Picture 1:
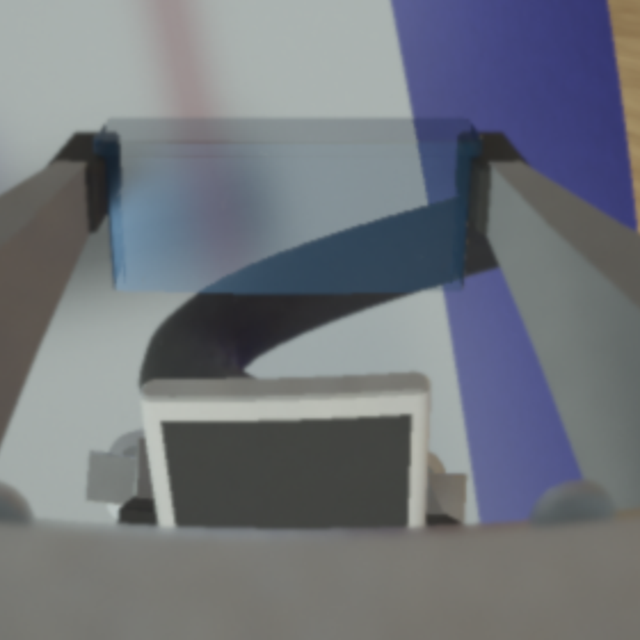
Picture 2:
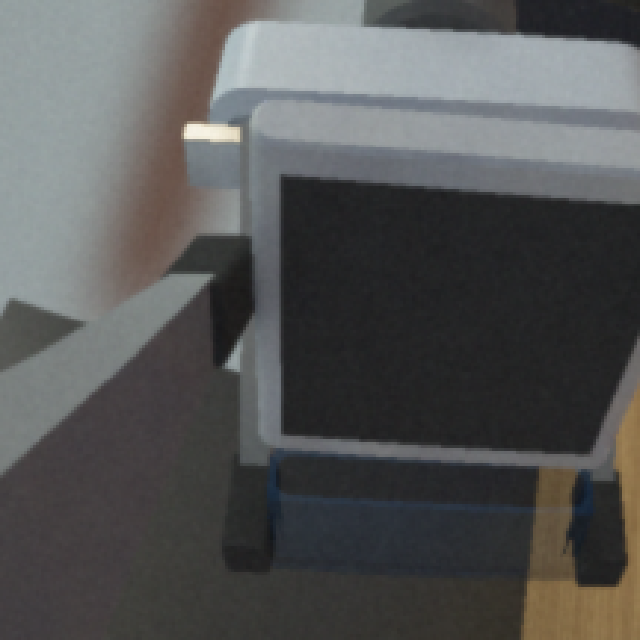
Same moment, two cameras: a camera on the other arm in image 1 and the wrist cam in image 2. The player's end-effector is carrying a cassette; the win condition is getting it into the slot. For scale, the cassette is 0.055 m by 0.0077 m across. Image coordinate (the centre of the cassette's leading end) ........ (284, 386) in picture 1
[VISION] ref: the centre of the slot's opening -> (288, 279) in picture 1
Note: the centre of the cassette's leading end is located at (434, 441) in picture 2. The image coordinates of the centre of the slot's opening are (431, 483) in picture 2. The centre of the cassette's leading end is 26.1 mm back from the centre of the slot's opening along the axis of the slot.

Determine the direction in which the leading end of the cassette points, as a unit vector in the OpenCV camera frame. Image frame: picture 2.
[-0.12, 0.69, 0.71]
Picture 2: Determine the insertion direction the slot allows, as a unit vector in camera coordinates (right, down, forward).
[-0.08, 0.71, 0.70]
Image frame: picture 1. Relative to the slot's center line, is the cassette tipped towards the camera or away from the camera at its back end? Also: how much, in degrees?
away, 1°
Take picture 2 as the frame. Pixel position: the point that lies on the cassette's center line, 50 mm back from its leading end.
(473, 242)
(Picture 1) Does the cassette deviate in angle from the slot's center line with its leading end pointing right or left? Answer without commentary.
left
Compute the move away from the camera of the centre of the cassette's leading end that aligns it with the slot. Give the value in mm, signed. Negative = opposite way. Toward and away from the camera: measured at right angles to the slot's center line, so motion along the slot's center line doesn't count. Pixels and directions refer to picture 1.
-7.0
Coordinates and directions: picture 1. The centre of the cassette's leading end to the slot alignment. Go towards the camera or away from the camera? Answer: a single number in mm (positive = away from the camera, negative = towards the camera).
-7.0
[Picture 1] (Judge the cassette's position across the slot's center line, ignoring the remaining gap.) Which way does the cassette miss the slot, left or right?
left
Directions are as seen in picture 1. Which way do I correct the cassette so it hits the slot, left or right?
right
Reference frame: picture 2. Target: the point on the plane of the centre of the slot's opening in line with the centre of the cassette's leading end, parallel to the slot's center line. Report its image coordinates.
(426, 516)
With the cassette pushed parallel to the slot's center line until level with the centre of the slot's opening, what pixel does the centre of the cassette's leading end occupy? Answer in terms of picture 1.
(284, 261)
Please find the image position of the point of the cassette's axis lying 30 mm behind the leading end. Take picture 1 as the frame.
(291, 504)
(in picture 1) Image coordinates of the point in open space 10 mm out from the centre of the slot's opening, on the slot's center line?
(288, 330)
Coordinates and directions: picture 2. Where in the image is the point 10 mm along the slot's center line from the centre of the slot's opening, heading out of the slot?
(434, 455)
